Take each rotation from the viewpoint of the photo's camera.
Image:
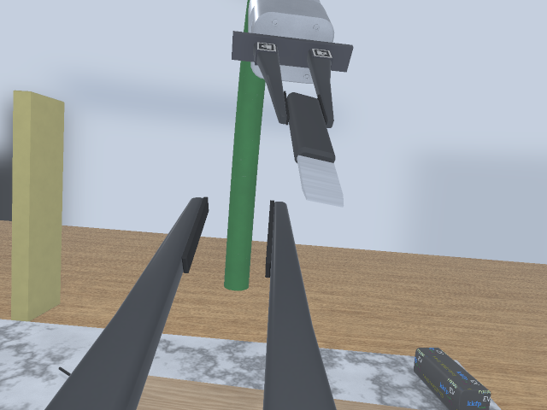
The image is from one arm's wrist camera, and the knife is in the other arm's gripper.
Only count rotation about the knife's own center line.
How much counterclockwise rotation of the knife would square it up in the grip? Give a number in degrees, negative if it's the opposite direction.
9.6
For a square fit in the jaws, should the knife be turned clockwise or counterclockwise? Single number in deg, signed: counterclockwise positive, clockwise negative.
9.6
